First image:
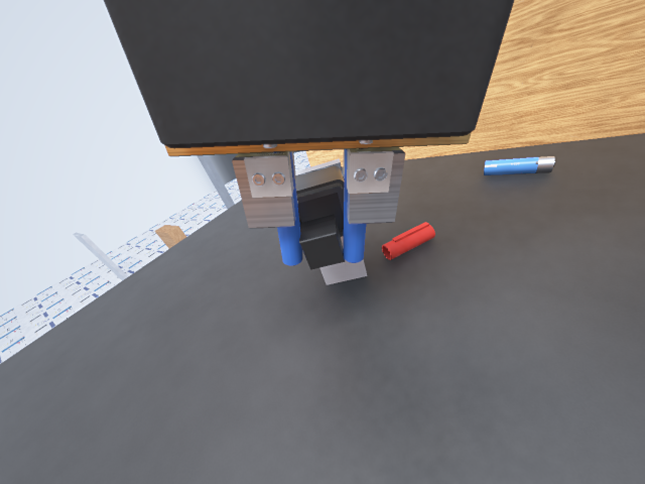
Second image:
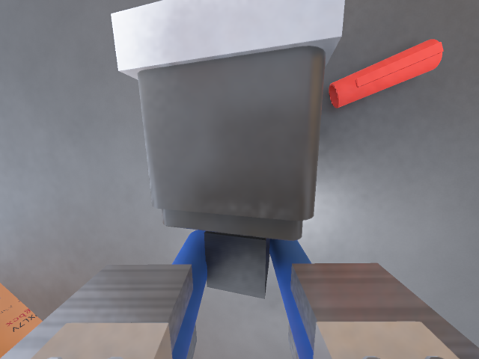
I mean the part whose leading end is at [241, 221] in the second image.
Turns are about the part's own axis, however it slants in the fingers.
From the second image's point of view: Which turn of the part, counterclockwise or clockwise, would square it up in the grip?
counterclockwise
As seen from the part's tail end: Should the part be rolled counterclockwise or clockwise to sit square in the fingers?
clockwise
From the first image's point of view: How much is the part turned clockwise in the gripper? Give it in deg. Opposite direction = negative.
-14
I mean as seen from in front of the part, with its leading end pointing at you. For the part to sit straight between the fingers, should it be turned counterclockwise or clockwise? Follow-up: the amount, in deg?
counterclockwise, 14 deg
